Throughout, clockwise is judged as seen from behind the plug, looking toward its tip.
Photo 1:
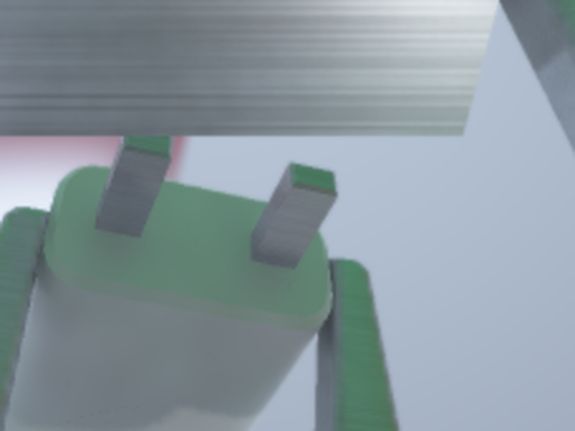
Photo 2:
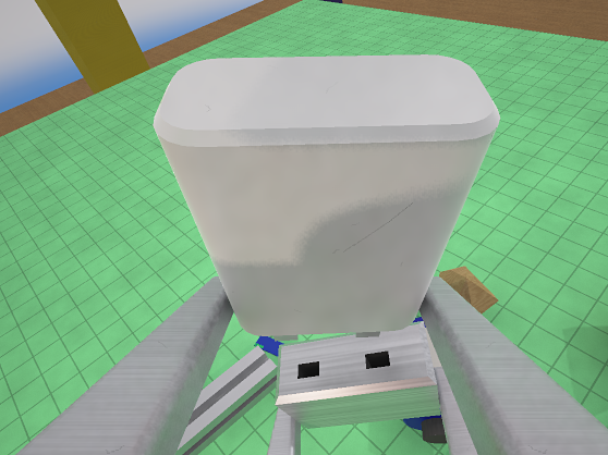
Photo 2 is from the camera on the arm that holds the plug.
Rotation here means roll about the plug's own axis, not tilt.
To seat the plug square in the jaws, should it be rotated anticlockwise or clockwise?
clockwise
